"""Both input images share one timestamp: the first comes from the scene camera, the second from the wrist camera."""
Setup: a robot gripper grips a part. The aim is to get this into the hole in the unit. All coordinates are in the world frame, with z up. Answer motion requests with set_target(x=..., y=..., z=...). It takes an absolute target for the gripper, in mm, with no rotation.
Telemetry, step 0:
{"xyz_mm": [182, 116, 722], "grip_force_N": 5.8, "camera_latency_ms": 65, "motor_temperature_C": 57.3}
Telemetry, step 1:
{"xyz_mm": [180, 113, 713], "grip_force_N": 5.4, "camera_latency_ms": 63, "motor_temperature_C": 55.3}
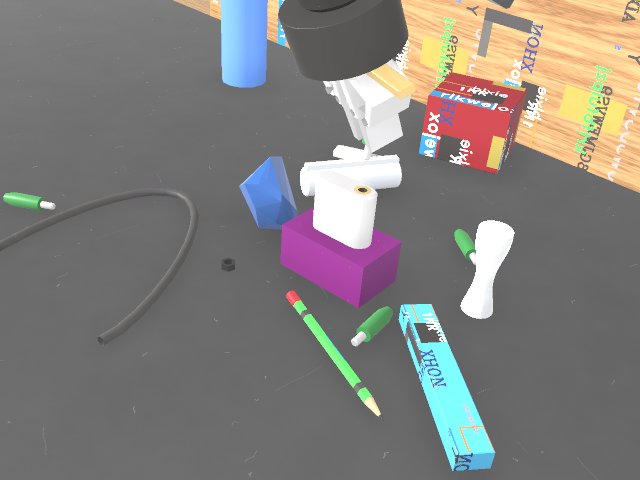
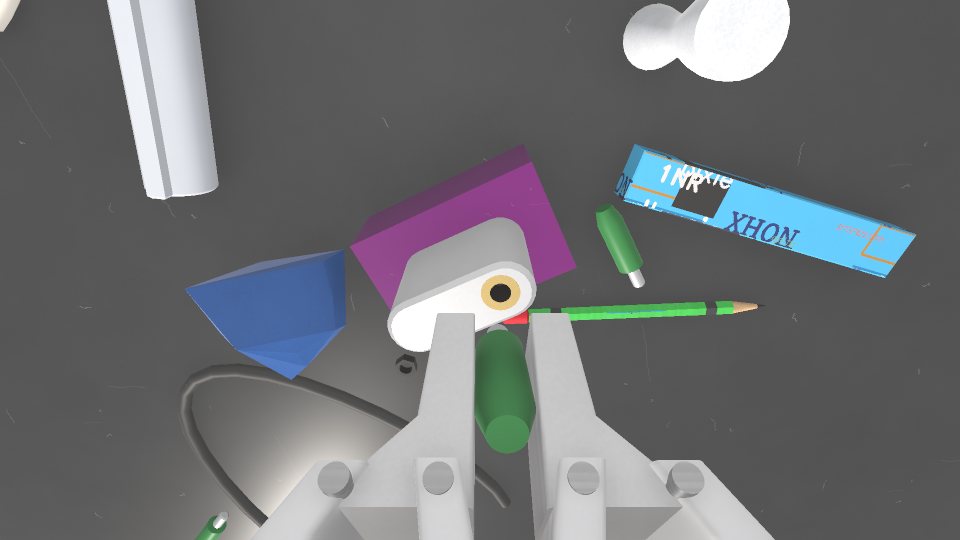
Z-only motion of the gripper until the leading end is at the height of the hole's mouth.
set_target(x=180, y=113, z=691)
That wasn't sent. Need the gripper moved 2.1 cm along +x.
set_target(x=201, y=113, z=713)
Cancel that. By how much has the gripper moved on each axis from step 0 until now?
[-2, -3, -9]
